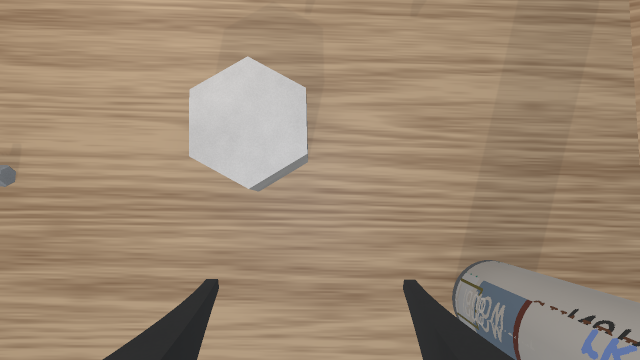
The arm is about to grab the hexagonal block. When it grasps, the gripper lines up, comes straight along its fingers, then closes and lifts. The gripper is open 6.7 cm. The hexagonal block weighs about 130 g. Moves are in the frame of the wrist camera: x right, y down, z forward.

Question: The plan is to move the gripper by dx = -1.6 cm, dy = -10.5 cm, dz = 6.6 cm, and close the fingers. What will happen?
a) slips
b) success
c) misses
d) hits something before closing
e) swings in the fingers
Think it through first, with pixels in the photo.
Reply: Open fingertips: (227, 60) and (345, 62)
Their height above the table: 4.7 cm
Way in: clear.
Between the pads: nothing. They close 1.1 cm short of it.
Answer: c

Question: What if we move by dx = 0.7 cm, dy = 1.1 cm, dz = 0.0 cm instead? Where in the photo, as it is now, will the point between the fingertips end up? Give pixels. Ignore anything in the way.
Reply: (330, 313)

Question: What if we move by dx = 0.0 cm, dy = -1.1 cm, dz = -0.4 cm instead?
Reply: (311, 254)

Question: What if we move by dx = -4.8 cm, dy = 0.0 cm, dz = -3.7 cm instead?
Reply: (116, 330)

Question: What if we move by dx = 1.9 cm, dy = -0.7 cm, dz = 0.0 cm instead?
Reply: (363, 262)
